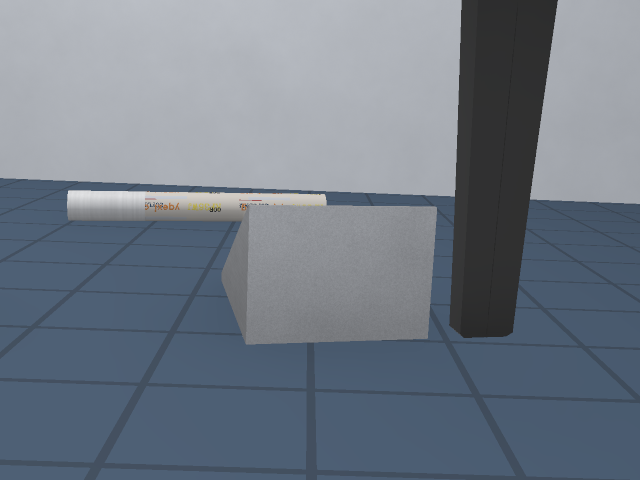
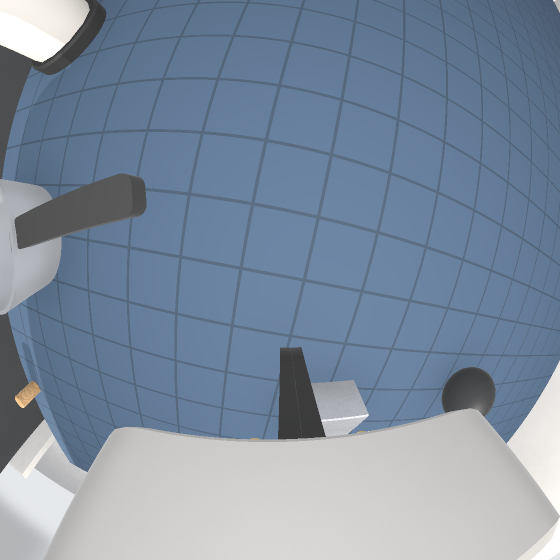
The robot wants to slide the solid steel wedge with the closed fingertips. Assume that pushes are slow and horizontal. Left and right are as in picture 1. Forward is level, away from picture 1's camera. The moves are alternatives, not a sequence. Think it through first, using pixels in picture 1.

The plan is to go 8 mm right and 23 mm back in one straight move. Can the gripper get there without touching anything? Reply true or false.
Path of the gripper's tip: [480, 333] to [537, 366]
Height above the table: 15 mm to 15 mm
Nothing is in the way.
Answer: true

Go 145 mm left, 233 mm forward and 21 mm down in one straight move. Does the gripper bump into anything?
Path of the gripper's tip: [480, 333] to [131, 227]
Height above the table: 15 mm to -5 mm
After 40 mm, a finger hits the solid steel wedge at [387, 207].
Answer: Yes.

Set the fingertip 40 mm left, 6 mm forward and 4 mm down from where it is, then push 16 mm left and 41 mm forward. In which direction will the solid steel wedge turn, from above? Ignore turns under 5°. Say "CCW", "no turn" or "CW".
Center of mass: [321, 274]
Path: [324, 334] to [274, 291]
Looking along the push, its line passes 19 mm left of the center of mass.
Pushing on the left turns it clockwise.
Answer: CW

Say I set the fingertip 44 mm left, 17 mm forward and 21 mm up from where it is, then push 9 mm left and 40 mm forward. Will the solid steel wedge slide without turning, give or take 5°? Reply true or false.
Center of mass: [321, 274]
Path: [313, 234] to [286, 210]
Looking along the push, its line passes 13 mm left of the center of mass.
Pushing on the left turns it clockwise.
Answer: false

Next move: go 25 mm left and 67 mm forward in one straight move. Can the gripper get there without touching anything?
Path of the gripper's tip: [480, 333] to [366, 269]
Height above the table: 15 mm to 15 mm
After 39 mm, a finger hits the solid steel wedge at [436, 207].
Answer: No
